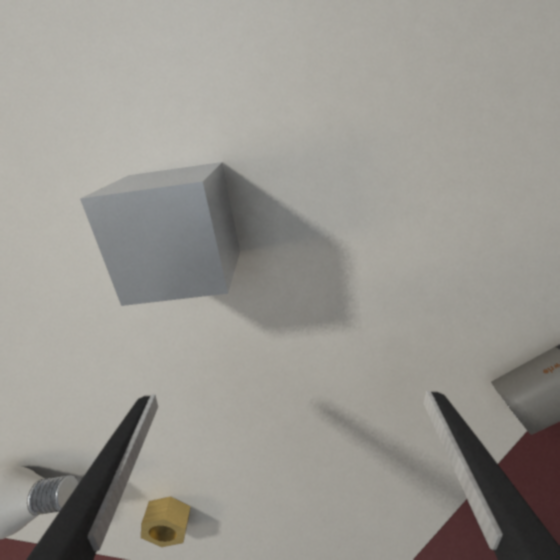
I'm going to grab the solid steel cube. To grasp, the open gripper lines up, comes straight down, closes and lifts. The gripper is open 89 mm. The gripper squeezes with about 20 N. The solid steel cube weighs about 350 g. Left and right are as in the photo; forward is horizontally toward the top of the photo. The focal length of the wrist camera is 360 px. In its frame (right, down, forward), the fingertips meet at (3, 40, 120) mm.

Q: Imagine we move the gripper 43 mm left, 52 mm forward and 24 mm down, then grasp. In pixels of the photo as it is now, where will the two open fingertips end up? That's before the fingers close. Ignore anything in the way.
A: (28, 228) and (295, 222)

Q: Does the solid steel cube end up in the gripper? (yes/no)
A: yes

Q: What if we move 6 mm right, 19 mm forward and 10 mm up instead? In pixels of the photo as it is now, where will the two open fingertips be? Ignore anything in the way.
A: (158, 376) and (471, 371)

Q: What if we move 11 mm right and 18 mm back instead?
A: (195, 438) and (446, 436)

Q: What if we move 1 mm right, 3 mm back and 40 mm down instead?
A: (190, 337) and (393, 334)

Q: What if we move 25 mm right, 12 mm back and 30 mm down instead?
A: (243, 368) and (455, 365)

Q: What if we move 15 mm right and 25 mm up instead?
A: (182, 469) and (512, 466)

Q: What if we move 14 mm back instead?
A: (163, 429) and (417, 426)
